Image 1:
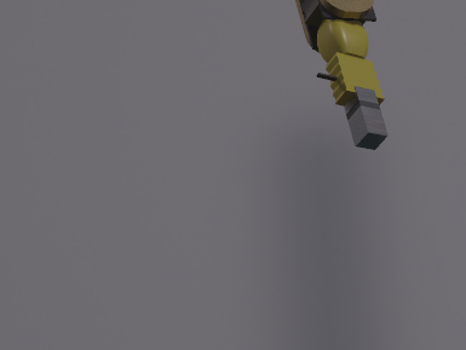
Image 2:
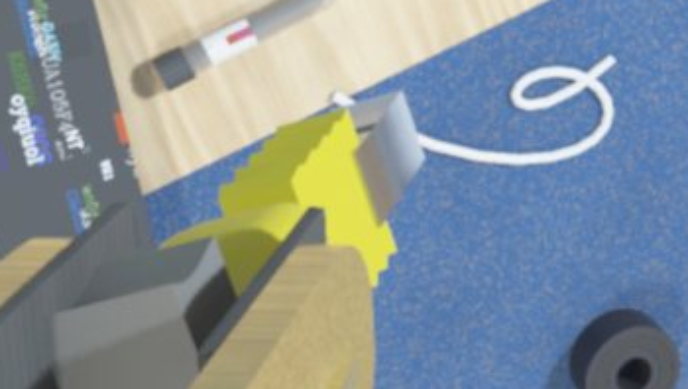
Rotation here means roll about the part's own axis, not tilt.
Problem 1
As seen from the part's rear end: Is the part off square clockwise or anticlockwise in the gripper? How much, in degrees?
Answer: 16 degrees anticlockwise
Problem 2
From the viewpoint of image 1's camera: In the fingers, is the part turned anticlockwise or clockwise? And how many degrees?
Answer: 16 degrees clockwise
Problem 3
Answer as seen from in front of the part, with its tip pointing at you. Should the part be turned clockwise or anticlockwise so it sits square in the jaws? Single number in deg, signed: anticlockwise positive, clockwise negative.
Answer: 16
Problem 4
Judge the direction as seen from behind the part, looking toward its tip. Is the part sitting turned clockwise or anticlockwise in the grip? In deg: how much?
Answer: 16 degrees anticlockwise
